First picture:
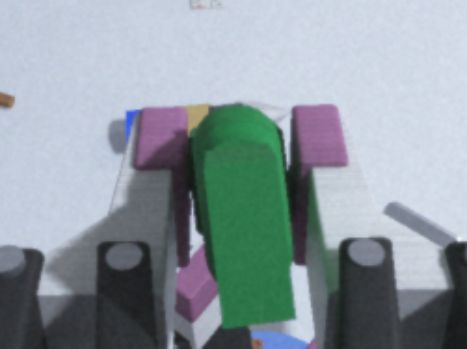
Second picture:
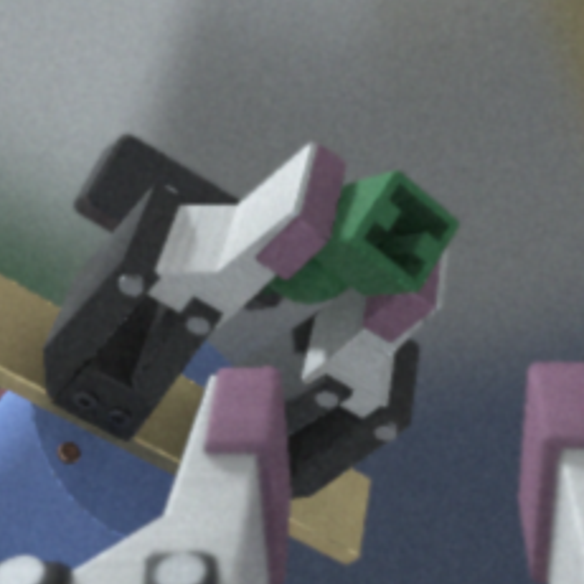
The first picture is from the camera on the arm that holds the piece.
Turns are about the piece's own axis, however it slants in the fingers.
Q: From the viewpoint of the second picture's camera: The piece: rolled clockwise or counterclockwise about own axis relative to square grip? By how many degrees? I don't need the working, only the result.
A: Clockwise, 6.0 degrees
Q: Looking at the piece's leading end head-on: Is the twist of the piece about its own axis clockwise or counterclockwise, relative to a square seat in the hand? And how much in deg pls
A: Clockwise, 6.0 degrees
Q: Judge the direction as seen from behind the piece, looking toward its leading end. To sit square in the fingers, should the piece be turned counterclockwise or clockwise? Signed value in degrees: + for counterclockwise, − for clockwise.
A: -6.0
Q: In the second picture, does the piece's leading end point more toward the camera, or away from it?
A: Toward
